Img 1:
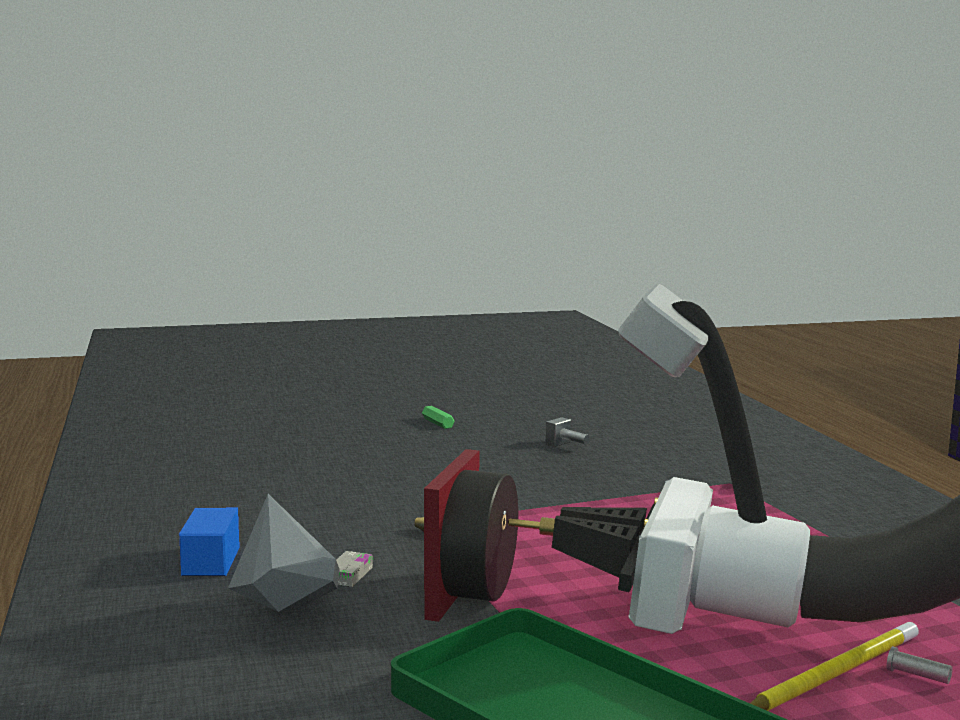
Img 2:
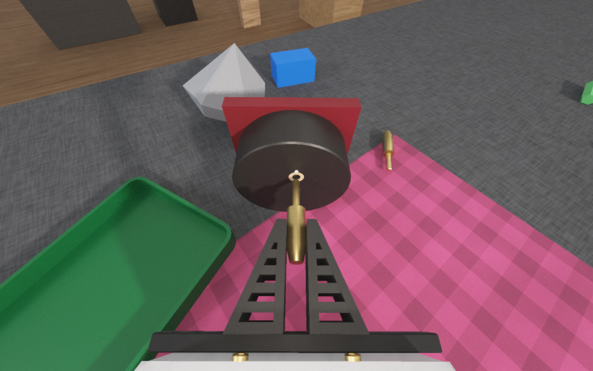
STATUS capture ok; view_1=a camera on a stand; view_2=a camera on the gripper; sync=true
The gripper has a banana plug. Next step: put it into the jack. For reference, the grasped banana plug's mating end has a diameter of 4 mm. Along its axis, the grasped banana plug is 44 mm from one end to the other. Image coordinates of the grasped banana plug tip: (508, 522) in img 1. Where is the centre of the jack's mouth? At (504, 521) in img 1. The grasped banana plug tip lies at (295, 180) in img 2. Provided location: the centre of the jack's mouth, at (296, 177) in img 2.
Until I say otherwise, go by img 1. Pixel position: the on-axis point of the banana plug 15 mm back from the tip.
(535, 525)

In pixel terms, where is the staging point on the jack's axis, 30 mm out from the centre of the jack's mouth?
(558, 527)

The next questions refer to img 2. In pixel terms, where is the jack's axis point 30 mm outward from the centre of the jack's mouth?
(296, 227)

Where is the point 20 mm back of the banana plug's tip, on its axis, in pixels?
(296, 213)

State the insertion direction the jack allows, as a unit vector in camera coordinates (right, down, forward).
[-0.01, -0.82, 0.57]

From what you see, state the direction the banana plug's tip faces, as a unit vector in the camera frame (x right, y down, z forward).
[-0.01, -0.82, 0.57]

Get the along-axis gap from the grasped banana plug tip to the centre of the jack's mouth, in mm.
2.6

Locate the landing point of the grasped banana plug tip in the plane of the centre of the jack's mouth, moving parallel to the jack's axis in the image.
(295, 176)

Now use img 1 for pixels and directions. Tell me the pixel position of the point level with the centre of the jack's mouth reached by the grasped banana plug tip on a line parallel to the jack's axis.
(503, 521)
